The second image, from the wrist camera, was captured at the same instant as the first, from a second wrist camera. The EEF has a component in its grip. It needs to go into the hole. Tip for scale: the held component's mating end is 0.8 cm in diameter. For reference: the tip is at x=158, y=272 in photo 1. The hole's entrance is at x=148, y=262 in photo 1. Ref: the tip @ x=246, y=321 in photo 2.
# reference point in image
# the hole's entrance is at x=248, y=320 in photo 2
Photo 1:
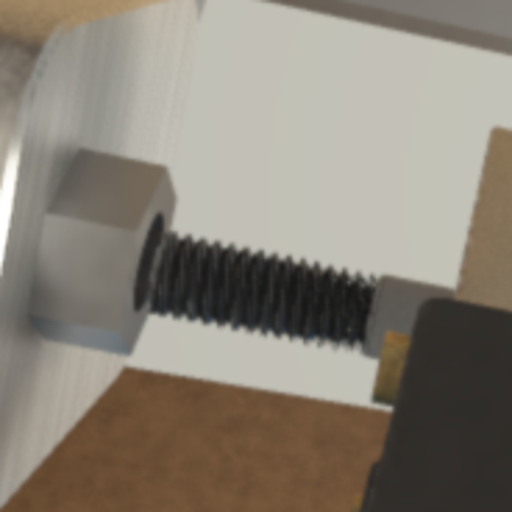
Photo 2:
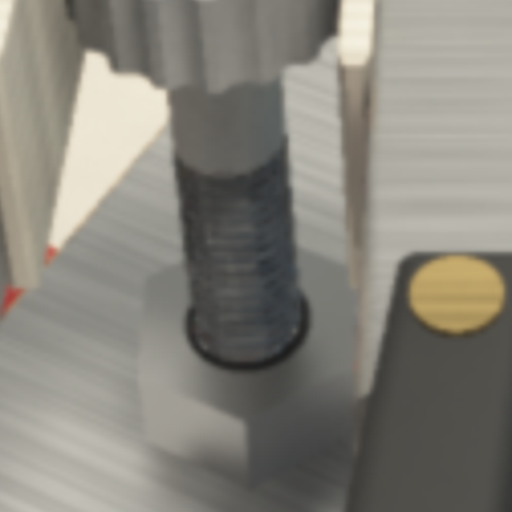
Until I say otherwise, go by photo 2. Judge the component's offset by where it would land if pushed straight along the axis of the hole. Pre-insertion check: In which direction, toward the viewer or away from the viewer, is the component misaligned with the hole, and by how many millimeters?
Toward the viewer, 1 mm
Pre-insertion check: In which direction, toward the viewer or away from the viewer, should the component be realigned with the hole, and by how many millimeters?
Away from the viewer, 1 mm
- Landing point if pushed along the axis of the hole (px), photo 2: x=247, y=331
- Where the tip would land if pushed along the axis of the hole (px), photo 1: x=145, y=269
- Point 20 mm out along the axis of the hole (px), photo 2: x=230, y=128
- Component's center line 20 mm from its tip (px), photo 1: x=381, y=316
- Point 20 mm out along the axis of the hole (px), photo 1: x=371, y=307
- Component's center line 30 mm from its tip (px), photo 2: x=218, y=18
